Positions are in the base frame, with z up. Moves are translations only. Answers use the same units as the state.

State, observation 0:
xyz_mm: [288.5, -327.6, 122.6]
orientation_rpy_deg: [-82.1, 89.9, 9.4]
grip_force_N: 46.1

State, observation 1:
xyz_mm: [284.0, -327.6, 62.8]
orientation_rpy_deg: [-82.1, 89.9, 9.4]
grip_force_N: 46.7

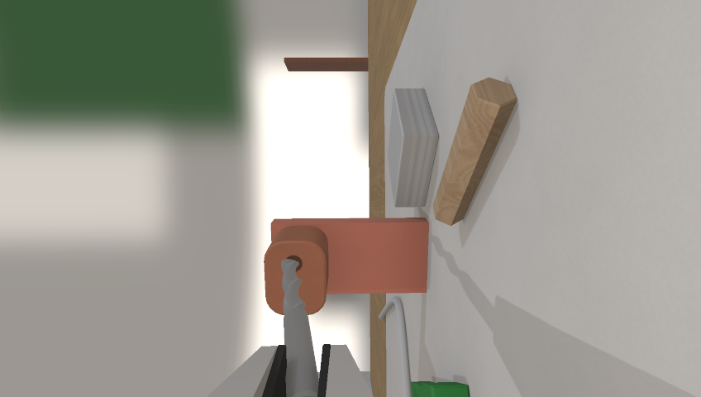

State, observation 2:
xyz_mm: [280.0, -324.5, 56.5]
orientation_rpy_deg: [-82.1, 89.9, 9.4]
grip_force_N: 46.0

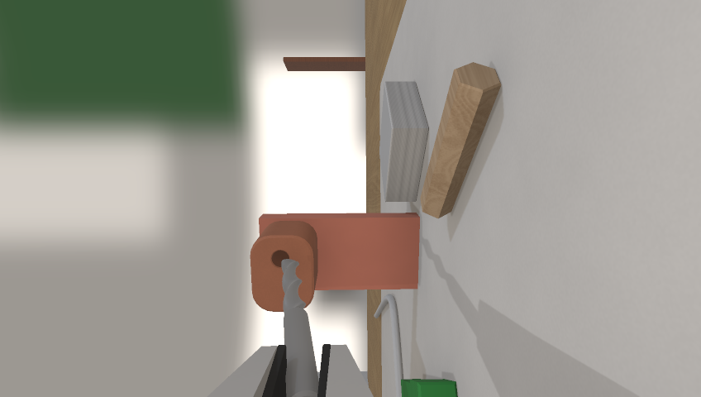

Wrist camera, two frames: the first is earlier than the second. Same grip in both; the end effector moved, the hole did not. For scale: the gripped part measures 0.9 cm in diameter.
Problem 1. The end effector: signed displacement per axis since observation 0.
[-8.5, 3.1, -66.1]
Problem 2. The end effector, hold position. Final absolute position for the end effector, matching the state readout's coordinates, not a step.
[280.0, -324.5, 56.5]
